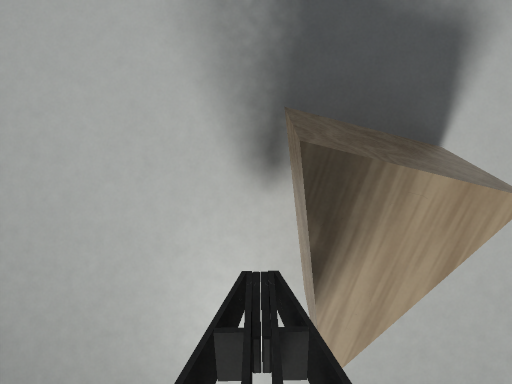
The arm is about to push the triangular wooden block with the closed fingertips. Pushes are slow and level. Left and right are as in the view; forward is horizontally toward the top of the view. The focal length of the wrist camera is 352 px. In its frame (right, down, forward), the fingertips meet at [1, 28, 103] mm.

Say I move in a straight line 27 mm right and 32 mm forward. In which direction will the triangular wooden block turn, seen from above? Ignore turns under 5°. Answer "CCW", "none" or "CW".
CW
